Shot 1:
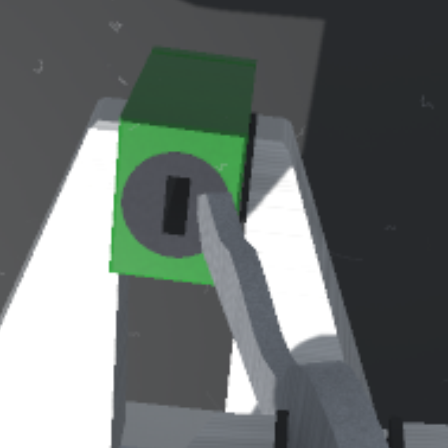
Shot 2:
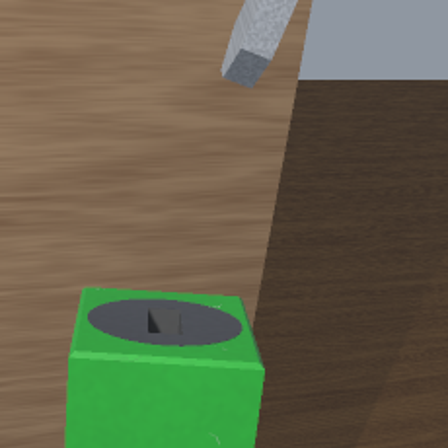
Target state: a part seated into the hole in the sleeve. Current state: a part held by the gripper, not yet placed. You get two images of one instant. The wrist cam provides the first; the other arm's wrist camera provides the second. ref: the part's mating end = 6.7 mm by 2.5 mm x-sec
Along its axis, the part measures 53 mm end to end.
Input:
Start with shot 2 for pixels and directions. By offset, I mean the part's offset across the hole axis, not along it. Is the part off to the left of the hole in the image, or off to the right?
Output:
It's off to the right.
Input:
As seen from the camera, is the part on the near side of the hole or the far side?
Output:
far
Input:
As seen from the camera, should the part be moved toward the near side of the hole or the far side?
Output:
near
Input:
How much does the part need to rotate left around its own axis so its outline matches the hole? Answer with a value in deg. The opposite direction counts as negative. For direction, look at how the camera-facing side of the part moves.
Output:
3
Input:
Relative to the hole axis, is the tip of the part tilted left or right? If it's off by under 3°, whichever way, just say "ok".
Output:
Left
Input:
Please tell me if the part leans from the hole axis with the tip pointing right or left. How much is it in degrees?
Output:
18° left
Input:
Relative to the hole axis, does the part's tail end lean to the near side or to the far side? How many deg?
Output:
11° to the near side
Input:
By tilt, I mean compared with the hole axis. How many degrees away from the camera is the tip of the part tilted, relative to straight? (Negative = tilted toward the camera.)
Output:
11°
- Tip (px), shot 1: (210, 204)
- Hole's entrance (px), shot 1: (176, 206)
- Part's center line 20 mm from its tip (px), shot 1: (257, 325)
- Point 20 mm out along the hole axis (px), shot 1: (159, 269)
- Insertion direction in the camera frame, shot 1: [0.02, -0.48, 0.88]
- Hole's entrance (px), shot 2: (164, 321)
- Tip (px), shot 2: (236, 79)
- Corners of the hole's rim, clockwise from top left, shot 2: (147, 308), (180, 310), (183, 335), (148, 333)
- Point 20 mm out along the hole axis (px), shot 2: (188, 51)
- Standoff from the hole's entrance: 17.9 mm
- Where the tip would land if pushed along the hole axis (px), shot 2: (211, 301)
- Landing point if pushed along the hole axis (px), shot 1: (219, 153)
